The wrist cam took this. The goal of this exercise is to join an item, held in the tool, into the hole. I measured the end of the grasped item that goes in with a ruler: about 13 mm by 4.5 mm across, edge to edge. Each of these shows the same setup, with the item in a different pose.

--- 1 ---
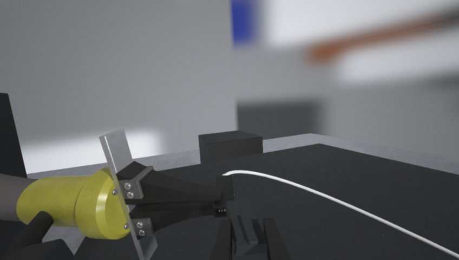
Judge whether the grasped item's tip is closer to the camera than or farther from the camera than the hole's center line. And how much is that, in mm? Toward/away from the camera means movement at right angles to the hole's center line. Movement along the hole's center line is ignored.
Closer, 26.6 mm

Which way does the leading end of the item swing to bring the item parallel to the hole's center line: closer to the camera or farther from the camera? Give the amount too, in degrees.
Closer, 1 degree
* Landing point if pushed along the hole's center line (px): [234, 179]

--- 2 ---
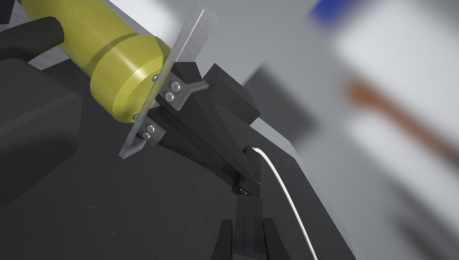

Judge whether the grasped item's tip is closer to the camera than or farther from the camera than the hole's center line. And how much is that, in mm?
Closer, 8.6 mm

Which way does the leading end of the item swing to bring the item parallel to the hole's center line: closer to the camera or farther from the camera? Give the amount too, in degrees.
Closer, 1 degree
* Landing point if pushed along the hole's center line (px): [251, 186]

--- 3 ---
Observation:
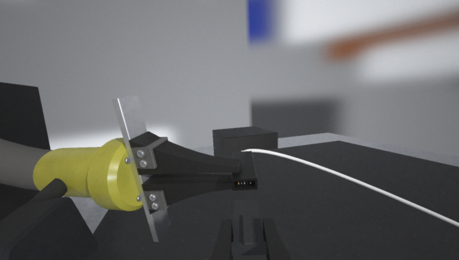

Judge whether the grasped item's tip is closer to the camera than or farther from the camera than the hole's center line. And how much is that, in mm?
0.0 mm

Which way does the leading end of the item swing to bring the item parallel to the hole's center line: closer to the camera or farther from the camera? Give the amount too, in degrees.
0 degrees
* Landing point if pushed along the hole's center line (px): [244, 184]

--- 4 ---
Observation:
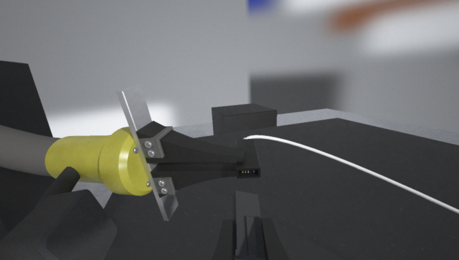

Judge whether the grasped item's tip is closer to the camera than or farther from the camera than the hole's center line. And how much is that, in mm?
Closer, 8.1 mm

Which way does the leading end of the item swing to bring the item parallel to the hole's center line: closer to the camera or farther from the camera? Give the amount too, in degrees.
Farther, 17 degrees
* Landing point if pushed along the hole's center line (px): [243, 164]

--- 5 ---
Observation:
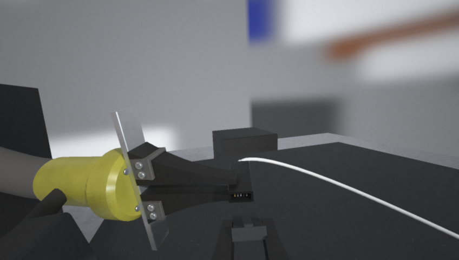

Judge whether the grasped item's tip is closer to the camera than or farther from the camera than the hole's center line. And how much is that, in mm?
Closer, 0.4 mm

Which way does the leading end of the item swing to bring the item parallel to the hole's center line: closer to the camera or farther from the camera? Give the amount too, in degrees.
Closer, 31 degrees
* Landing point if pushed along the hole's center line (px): [243, 196]

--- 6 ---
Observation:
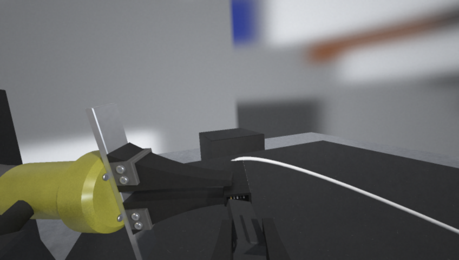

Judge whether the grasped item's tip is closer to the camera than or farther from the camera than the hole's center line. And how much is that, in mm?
Closer, 3.2 mm
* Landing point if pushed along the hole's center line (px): [237, 195]

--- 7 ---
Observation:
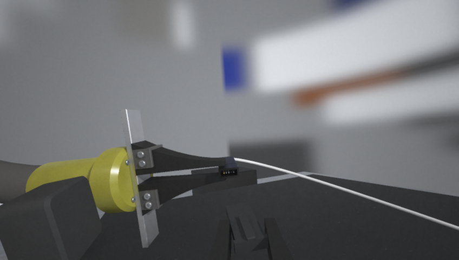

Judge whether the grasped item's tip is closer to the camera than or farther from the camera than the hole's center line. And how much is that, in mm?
Farther, 5.7 mm

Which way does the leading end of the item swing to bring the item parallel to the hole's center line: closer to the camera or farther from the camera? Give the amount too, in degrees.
Farther, 5 degrees
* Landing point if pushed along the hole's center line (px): [230, 179]

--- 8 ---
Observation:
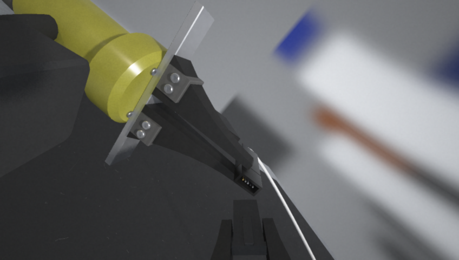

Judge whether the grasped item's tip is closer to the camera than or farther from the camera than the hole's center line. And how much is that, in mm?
Farther, 4.0 mm

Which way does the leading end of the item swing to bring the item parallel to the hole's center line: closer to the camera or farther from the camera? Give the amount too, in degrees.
Closer, 3 degrees
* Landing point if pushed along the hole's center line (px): [244, 190]
